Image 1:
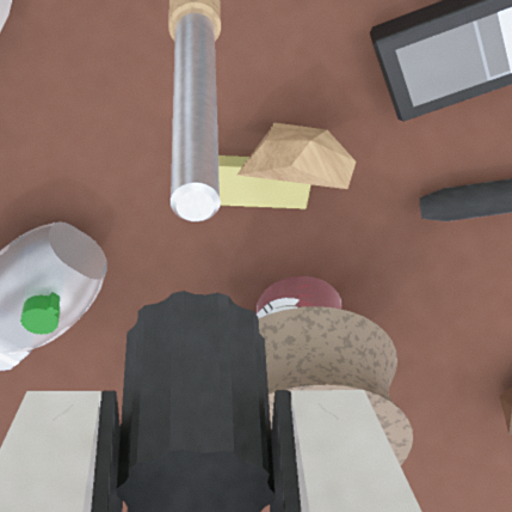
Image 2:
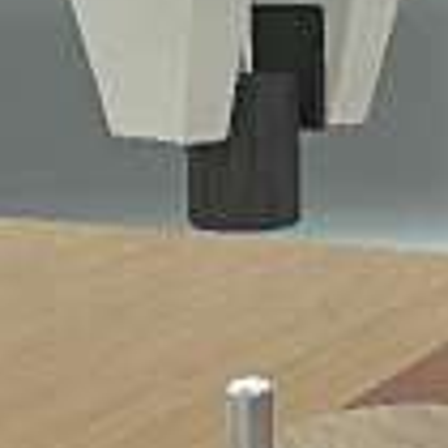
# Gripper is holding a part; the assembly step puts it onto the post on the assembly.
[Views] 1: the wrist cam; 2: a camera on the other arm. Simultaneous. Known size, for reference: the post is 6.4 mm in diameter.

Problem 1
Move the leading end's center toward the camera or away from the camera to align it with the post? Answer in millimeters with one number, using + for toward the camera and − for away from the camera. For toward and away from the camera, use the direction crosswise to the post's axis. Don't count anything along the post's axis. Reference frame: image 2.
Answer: 0.0
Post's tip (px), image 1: [195, 206]
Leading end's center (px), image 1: [195, 338]
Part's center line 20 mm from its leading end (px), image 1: [196, 494]
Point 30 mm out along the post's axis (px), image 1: [195, 389]
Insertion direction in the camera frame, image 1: [-0.01, -0.71, 0.70]
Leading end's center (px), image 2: [245, 223]
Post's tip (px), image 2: [249, 383]
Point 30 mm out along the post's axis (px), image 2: [244, 171]
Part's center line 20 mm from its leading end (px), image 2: [241, 77]
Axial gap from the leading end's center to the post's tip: 22.8 mm
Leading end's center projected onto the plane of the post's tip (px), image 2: [249, 383]
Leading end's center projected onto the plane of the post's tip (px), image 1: [195, 206]
